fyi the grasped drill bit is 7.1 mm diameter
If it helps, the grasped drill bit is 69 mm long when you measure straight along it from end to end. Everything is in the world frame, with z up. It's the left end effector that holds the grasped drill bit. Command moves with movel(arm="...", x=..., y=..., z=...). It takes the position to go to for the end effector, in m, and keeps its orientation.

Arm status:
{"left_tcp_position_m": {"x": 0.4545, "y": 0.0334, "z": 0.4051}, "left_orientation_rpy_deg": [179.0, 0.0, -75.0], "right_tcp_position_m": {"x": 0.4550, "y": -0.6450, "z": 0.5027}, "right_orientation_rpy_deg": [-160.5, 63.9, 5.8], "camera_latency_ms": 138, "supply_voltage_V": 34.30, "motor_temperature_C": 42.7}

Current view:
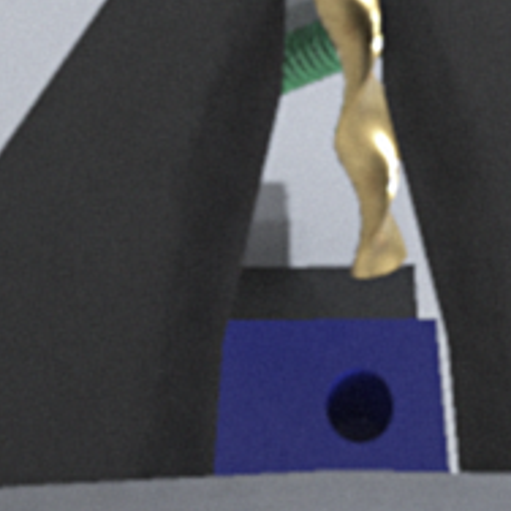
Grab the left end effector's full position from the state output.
{"x": 0.4545, "y": 0.0334, "z": 0.4051}
